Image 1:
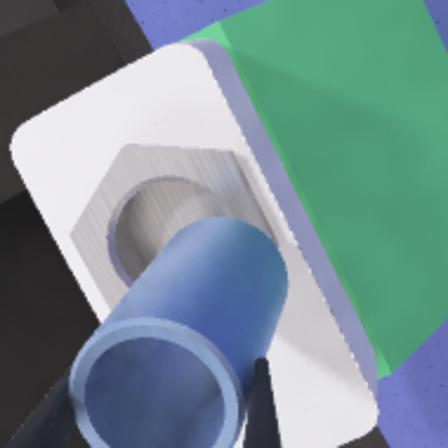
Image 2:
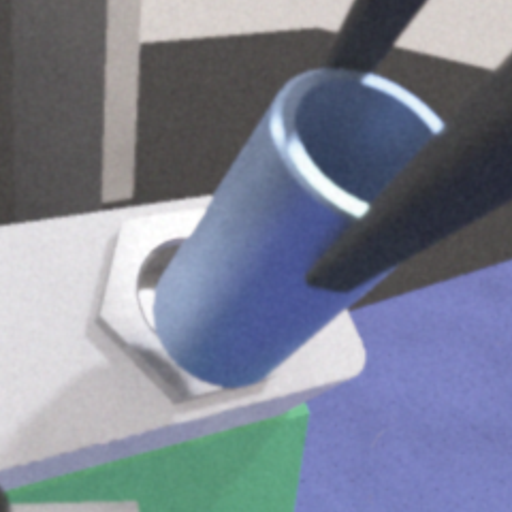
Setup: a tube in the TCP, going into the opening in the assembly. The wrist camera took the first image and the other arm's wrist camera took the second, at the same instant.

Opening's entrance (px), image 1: (171, 242)
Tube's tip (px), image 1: (222, 281)
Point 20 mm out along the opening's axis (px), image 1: (158, 259)
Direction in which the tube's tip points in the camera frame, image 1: [0.04, -0.37, 0.93]
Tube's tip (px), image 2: (219, 318)
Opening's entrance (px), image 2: (198, 295)
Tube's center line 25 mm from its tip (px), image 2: (257, 274)
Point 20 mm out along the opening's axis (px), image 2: (224, 268)
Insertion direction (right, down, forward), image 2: [-0.24, 0.52, 0.82]
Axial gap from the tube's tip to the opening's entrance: 28.3 mm
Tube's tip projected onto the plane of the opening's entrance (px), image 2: (181, 352)
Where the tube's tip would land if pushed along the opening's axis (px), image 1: (234, 254)
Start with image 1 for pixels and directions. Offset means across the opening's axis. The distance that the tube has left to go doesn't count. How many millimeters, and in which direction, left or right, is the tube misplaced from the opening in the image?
19.2 mm, right
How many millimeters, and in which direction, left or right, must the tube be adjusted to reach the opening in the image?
19.2 mm, left
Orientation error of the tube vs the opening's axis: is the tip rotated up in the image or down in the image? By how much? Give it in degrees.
2.5° up
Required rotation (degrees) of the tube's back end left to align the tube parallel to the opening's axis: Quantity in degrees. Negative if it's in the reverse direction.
-2.9
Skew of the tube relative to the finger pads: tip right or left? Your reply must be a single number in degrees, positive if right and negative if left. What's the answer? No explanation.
4.2
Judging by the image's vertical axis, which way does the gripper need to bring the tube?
Up
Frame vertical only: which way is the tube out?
Toward the bottom
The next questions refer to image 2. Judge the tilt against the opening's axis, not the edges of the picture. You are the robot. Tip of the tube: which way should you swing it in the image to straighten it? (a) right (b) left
b
